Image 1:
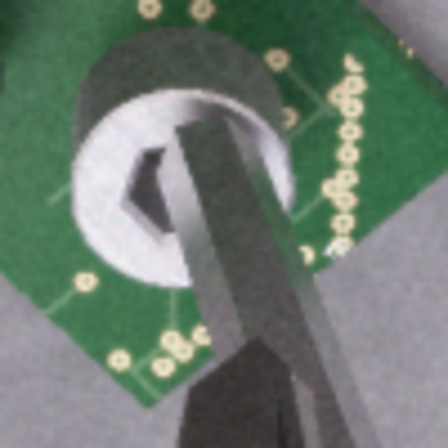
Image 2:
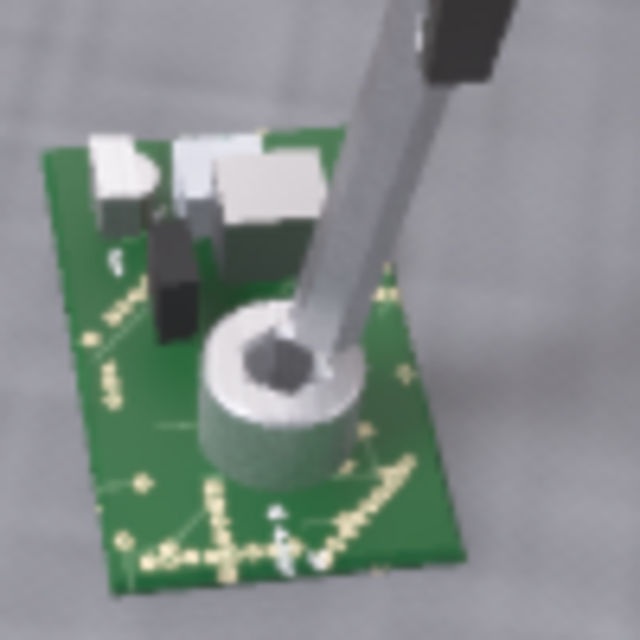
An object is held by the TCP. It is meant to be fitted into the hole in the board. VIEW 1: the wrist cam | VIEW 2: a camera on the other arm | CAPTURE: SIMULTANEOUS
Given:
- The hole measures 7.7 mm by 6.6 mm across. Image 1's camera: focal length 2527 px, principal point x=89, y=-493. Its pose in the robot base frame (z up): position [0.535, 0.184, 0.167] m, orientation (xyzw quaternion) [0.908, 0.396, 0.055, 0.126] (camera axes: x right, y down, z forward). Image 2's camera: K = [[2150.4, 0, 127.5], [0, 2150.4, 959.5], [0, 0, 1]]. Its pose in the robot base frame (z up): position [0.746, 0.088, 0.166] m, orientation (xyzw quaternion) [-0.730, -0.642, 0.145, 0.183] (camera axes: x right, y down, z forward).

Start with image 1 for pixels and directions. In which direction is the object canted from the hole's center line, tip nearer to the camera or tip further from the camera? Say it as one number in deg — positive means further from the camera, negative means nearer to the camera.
4
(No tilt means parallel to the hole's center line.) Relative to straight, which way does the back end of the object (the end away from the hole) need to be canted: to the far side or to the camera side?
Far side
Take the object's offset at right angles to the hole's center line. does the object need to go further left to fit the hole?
yes
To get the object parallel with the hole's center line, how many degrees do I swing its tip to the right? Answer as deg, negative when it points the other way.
7
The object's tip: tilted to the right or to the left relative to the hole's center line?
left
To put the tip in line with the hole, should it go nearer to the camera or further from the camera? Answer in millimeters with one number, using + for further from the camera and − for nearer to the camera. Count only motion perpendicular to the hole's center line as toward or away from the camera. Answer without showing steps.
4
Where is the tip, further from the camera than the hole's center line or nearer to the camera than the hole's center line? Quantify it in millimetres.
4 mm nearer
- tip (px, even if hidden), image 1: x=207, y=158
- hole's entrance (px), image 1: x=182, y=192
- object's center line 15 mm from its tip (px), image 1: x=246, y=267
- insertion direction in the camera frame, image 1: [0.00, -0.27, 0.96]
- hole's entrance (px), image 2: x=284, y=360
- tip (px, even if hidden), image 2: x=322, y=331
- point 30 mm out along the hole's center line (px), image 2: x=317, y=101
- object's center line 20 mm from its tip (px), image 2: x=378, y=167
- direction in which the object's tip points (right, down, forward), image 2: [-0.16, 0.44, 0.88]
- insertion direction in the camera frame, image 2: [-0.02, 0.45, 0.89]
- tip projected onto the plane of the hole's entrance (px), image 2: x=320, y=344
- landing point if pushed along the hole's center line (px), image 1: x=206, y=145
